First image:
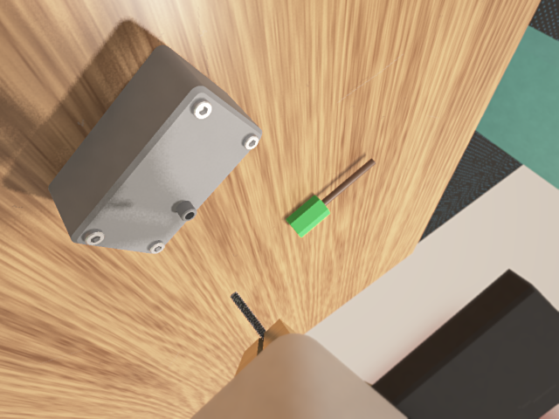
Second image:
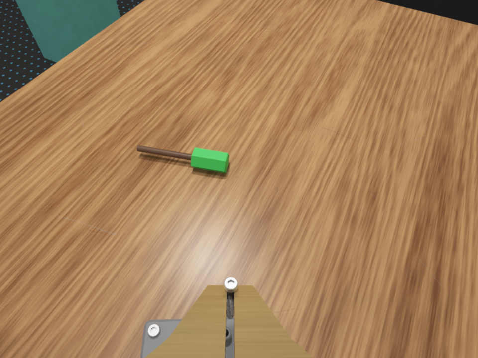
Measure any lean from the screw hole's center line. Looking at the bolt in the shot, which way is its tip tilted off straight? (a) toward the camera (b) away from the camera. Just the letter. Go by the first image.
a

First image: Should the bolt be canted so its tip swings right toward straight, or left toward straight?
Right

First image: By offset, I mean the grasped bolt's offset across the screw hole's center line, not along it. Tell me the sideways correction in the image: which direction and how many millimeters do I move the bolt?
Right, 2.5 mm

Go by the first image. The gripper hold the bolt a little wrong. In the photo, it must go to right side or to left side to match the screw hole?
Right side
